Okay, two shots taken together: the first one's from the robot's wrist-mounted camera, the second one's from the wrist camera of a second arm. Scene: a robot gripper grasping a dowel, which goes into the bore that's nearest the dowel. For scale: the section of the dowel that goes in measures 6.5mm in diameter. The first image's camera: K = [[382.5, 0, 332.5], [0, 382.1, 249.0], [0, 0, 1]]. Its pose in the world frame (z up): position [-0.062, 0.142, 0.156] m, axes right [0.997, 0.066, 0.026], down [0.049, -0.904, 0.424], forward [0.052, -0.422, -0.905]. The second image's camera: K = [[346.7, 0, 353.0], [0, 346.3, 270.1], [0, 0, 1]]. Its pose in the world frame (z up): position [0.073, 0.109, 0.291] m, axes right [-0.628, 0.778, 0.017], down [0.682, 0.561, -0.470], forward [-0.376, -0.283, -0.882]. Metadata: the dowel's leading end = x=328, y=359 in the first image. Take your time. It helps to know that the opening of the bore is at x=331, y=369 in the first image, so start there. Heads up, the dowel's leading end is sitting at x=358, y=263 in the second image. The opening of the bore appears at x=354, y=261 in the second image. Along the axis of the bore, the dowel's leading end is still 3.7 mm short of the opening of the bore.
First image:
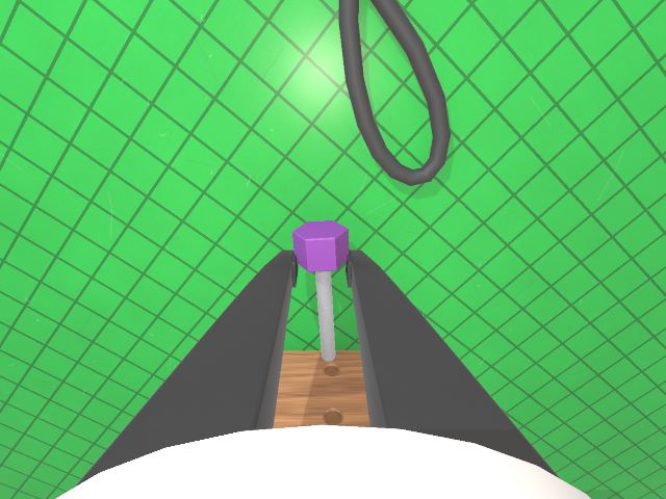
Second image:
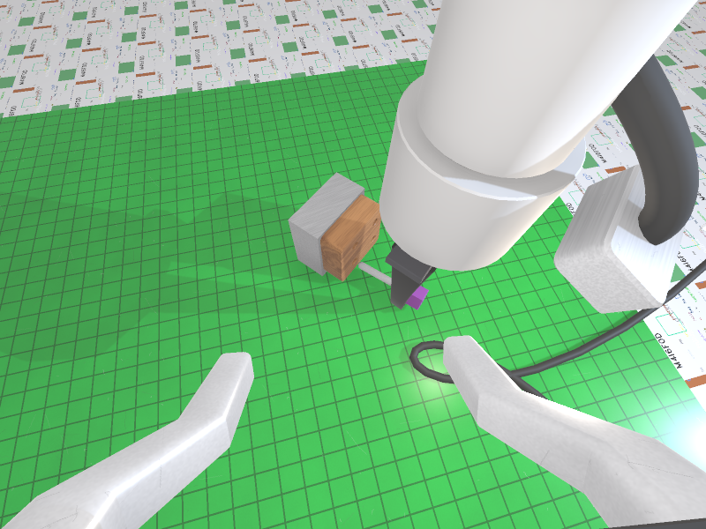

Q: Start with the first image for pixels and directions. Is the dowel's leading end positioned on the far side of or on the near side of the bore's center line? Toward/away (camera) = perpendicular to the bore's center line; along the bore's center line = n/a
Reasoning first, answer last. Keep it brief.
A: The first image: tip at x=328, y=359, bore at x=331, y=369
The second image: tip at x=358, y=263, bore at x=354, y=261
Let g be the gap along the axis, d the offset away from the first image's camera, and s the offset to the right in the first image
s ≈ -1.4 mm
In the first image it looks 4.4 mm out along the axis: 0.74 g + 0.68 d = 4.4
In the second image it looks 4.3 mm out along the axis: 0.96 g + 0.24 d - 0.12 s = 4.3
Solving: g = 3.7 mm, d = 2.5 mm
Answer: far side
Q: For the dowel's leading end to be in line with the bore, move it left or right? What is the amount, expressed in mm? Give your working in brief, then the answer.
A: Tip at x=328, y=359, bore at x=331, y=369
Gap along the axis ≈ 3.7 mm
Pushed straight in, it lands at x=328, y=365
Its miss has a component of 2.9 px left
Scale that way ≈ 2.14 px/mm
Offset = 2.9 / 2.14 = 1.4 mm
Answer: right, 1.4 mm
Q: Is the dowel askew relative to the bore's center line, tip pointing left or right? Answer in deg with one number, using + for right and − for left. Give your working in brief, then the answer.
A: Tip at x=328, y=359
50 mm back along its center line: x=322, y=264
If it were straight, that would be at x=330, y=264
The difference has a component of 7.7 px left
At about 2.44 px/mm, that's 7.7 / 2.44 = 3.2 mm
Its tail end leans asin(3.2 / 50) = 4° that way, so its tip points right
Answer: 4
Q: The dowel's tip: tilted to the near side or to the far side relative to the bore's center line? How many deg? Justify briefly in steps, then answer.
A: If it were straight, the dowel would be seen about 49° from end-on
It's seen about 49° from end-on
Its tail end leans 49 - 49 = 0°
Answer: 0°
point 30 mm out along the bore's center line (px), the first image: x=332, y=315
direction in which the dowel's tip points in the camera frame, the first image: [0.05, 0.90, 0.42]
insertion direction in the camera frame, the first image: [-0.02, 0.91, 0.42]
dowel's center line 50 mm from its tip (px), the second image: x=407, y=291
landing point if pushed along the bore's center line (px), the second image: x=355, y=261
